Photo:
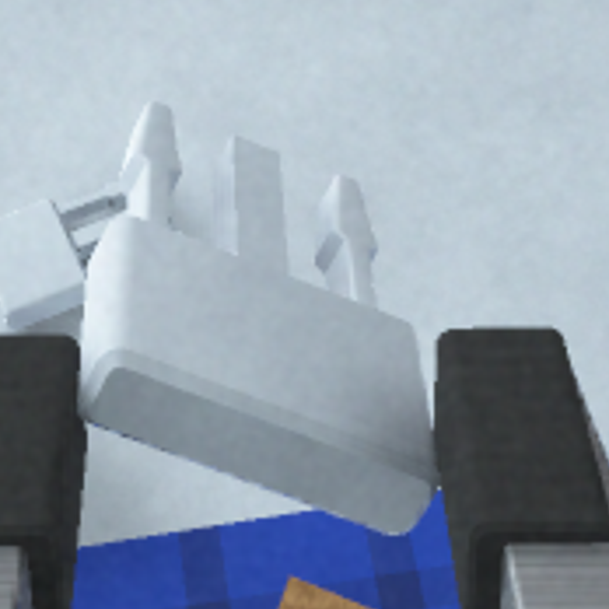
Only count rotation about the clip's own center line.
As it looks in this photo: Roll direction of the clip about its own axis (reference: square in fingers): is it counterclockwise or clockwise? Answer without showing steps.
Clockwise

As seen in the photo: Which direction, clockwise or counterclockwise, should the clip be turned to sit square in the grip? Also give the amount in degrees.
Counterclockwise, 26 deg

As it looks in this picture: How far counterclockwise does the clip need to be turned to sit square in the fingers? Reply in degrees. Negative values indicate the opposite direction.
26

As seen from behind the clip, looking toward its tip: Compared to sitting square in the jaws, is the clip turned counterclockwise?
No
